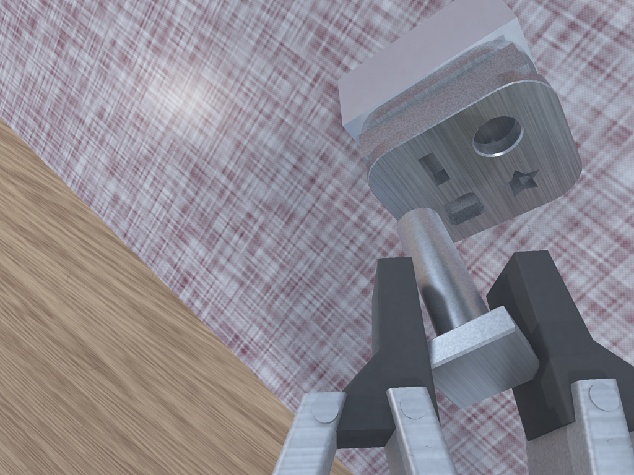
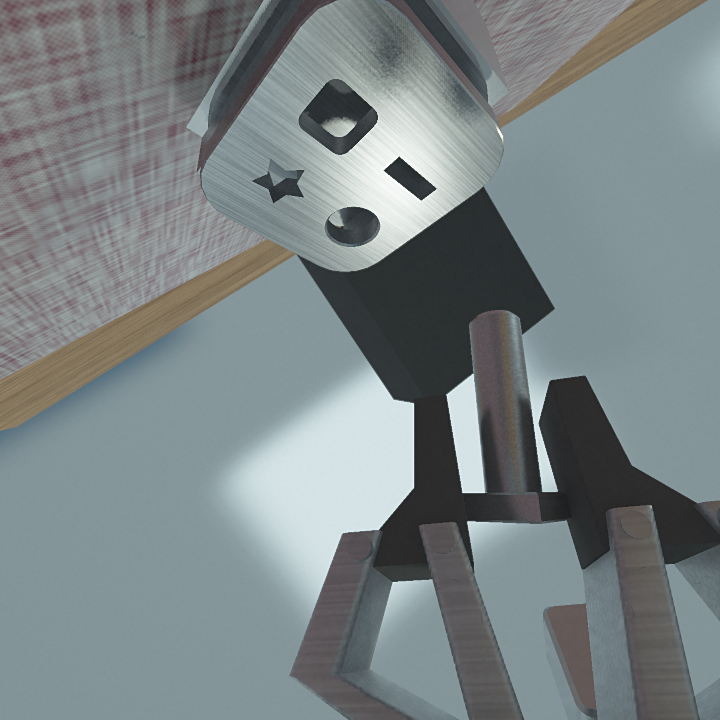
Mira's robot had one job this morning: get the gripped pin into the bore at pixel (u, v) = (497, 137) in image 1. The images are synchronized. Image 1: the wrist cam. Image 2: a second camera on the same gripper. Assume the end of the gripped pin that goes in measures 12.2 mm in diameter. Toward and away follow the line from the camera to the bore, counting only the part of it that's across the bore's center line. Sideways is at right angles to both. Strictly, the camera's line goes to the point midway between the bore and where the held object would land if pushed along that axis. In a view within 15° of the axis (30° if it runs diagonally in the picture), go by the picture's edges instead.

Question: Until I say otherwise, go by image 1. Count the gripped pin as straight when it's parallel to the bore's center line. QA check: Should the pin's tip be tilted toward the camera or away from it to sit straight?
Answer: The tip should be tilted 5° toward the camera.
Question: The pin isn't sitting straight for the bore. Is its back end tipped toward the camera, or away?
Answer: Toward
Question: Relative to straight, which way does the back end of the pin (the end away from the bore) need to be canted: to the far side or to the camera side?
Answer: Far side
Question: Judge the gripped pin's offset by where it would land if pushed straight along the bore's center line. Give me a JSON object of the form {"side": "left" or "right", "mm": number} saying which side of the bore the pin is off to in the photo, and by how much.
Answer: {"side": "left", "mm": 30.5}
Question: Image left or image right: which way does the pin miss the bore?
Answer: Image left
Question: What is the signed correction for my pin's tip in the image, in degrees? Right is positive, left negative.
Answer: 8°
